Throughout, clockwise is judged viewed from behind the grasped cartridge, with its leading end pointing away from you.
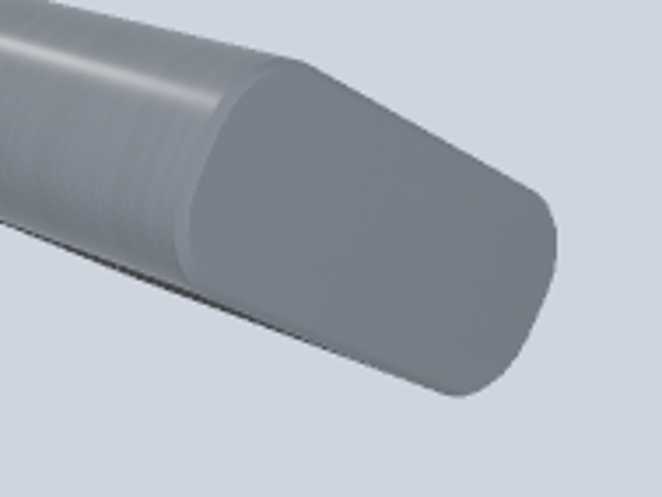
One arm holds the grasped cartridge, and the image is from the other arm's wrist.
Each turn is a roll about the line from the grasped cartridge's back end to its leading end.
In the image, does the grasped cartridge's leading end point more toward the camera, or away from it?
Toward

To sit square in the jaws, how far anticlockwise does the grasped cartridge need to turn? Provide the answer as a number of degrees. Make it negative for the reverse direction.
-13
